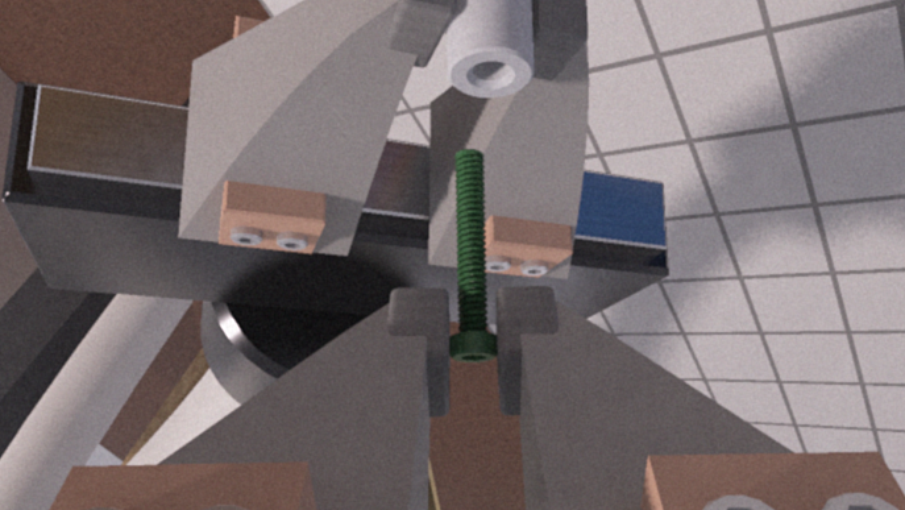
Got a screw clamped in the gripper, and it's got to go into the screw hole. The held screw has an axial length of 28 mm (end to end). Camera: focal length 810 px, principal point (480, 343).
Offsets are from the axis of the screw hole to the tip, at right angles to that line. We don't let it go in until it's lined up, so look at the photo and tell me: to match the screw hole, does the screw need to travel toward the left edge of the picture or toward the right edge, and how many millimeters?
Toward the right edge, 3.1 mm

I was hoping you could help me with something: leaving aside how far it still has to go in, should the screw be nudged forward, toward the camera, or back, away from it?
forward

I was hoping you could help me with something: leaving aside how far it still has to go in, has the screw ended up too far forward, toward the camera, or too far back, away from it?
back
